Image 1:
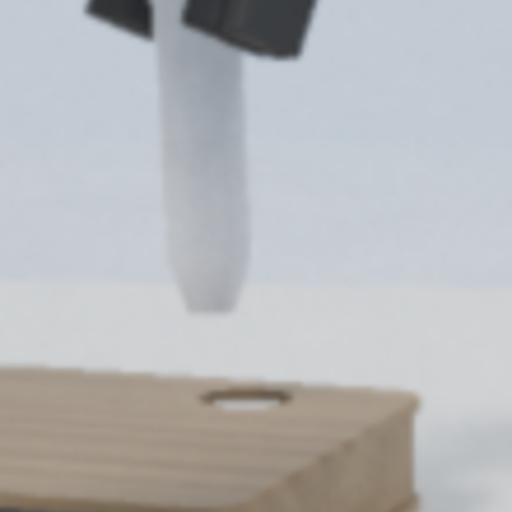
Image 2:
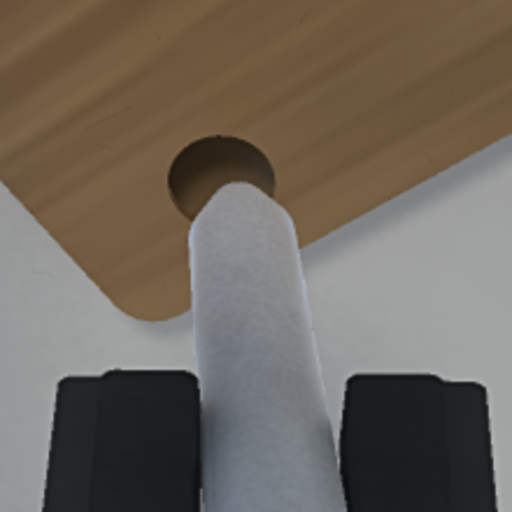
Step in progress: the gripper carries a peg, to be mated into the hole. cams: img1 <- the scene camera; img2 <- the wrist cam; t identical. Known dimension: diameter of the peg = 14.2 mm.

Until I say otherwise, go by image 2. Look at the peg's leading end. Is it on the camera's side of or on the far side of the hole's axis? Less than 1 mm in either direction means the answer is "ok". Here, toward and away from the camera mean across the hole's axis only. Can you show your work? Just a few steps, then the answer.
Image 2: leading end at (238, 206), hole at (221, 183)
Image 1: leading end at (212, 312), hole at (246, 397)
Let g be the gap along the axis, d the offset away from image 2's camera, and s the offset to the right in image 2
s ≈ 2.5 mm
In image 2 it looks 3.0 mm out along the axis: 0.51 g + 0.86 d - 0.01 s = 3.0
In image 1 it looks 13.9 mm out along the axis: 0.98 g + 0.1 d + 0.15 s = 13.9
Solving: g = 14.3 mm, d = -5.0 mm
=> camera's side
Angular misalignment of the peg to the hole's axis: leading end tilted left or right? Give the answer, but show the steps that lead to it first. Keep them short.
Leading end at (238, 206)
50 mm back along its center line: (268, 456)
If it were straight, that would be at (235, 457)
The difference has a component of 33.0 px right
At about 9.54 px/mm, that's 33.0 / 9.54 = 3.5 mm
Its tail end leans asin(3.5 / 50) = 4° that way, so its leading end points left
=> left
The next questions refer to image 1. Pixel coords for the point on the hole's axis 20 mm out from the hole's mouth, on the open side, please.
(245, 276)
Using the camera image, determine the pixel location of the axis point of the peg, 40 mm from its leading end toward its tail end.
(199, 60)
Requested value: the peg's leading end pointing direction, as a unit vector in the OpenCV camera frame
[0.04, 0.97, 0.24]
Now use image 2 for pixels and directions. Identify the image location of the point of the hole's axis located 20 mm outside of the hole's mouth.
(218, 258)
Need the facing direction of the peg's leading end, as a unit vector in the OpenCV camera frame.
[-0.09, -0.62, 0.78]
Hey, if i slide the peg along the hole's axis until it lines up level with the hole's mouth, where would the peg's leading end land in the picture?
(239, 155)
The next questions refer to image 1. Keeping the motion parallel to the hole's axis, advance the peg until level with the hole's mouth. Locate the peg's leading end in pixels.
(212, 398)
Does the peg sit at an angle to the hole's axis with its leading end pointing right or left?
right
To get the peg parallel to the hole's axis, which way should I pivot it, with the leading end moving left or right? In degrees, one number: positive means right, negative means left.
-2
